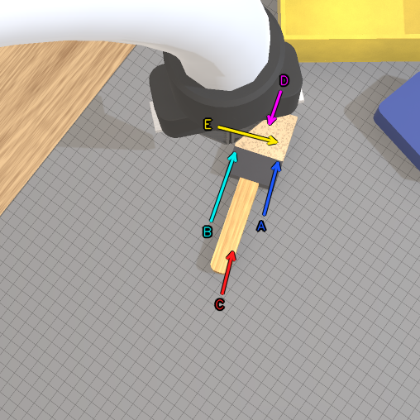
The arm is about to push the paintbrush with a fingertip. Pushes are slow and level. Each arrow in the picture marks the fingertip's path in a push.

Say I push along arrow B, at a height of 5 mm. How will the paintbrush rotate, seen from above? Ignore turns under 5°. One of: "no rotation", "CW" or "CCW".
CW
